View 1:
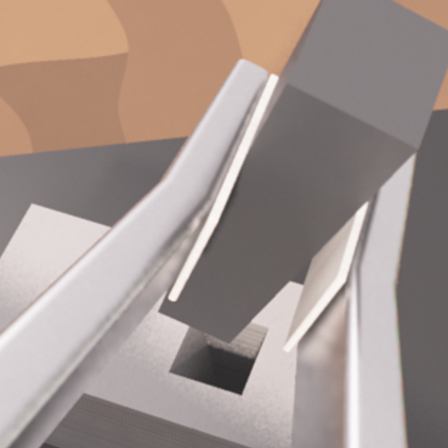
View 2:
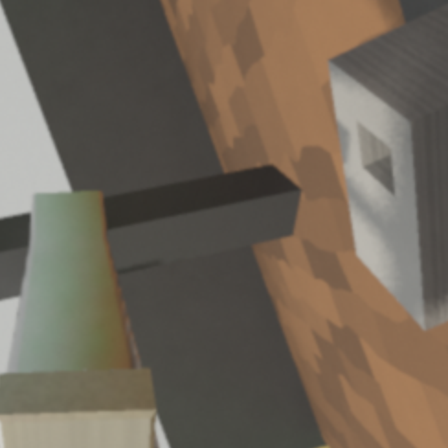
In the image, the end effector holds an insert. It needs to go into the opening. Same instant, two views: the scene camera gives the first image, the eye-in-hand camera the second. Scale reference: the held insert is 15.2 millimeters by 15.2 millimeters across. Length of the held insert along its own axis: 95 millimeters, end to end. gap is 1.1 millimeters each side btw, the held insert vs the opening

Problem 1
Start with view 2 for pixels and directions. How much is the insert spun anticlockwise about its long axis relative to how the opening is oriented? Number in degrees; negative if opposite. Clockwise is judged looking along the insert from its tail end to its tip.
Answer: 0.0

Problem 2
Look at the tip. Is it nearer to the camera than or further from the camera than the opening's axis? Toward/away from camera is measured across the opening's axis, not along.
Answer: Nearer

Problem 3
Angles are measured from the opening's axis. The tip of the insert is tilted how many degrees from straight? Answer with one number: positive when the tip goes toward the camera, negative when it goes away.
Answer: -17.5°

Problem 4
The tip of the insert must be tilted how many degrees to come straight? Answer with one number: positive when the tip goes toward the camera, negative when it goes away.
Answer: +17.5°
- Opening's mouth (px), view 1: (219,349)
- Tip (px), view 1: (208,293)
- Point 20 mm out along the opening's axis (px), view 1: (210,309)
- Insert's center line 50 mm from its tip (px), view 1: (271,206)
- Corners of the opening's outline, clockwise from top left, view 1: (198,305), (269,327), (241,395), (168,372)
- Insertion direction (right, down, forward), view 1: [-0.02, 0.48, 0.88]
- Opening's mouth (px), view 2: (375,158)
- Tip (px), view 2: (282,199)
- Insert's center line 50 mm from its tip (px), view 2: (117,234)
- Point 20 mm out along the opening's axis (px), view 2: (309,188)
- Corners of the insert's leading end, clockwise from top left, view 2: (272,163), (302,189), (293,235), (265,208)
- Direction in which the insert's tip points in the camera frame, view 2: [0.96, -0.21, 0.20]
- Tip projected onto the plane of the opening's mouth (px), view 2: (376,157)
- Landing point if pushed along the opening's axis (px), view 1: (221,352)

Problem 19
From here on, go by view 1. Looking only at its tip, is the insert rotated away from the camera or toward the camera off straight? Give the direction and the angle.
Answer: Away from the camera, 15.7°

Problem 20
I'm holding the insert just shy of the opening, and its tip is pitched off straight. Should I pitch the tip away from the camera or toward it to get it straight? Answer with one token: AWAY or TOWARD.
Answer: TOWARD
